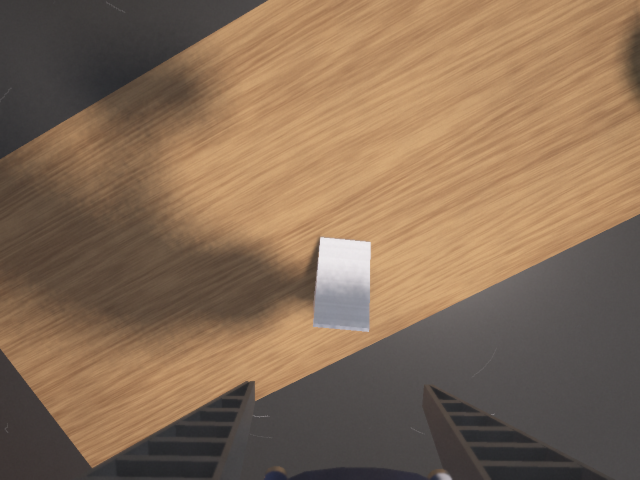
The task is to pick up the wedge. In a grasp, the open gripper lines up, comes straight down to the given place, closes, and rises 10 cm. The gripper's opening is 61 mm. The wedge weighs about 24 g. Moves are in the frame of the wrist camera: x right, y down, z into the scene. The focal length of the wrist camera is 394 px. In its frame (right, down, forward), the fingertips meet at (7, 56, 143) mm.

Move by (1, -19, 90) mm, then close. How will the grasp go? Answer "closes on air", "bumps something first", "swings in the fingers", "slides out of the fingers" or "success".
success

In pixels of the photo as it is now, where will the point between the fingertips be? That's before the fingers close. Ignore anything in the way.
(333, 301)

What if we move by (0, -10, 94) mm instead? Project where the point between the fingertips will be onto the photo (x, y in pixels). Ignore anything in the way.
(331, 315)

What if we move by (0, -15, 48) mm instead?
(334, 324)

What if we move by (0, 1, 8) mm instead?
(338, 387)

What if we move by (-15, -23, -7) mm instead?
(297, 335)

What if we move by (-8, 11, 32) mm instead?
(318, 390)

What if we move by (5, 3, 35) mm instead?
(346, 371)
